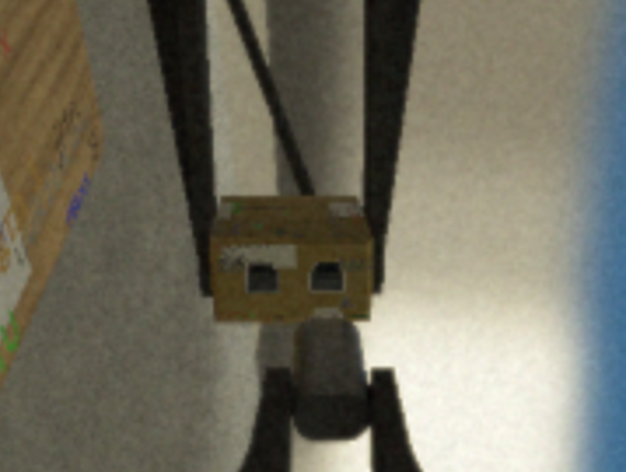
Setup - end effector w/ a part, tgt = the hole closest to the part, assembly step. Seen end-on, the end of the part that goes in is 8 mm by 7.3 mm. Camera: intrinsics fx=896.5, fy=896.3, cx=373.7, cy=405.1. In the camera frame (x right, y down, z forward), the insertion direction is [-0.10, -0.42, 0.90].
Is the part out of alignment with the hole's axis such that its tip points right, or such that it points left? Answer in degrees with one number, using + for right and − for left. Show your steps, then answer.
Tip at [326, 321]
50 mm back along its center line: [331, 412]
If it were straight, that would be at [339, 412]
The difference has a component of 7.3 px left
At about 5.4 px/mm, that's 7.3 / 5.4 = 1.4 mm
Its tail end leans asin(1.4 / 50) = 2° that way, so its tip points right
Final answer: 2

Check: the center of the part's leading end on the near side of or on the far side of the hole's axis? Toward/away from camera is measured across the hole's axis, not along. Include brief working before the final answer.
Tip at [326, 321], hole at [327, 276]
Gap along the axis ≈ 29.8 mm
Pushed straight in, it lands at [320, 284]
Its miss has a component of 6.3 px to the far side
Scale that way ≈ 3.64 px/mm
Offset = 6.3 / 3.64 = 1.7 mm
Final answer: Far side
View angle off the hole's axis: 17°
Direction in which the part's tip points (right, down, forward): [-0.07, -0.42, 0.90]
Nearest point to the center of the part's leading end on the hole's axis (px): [333, 313]
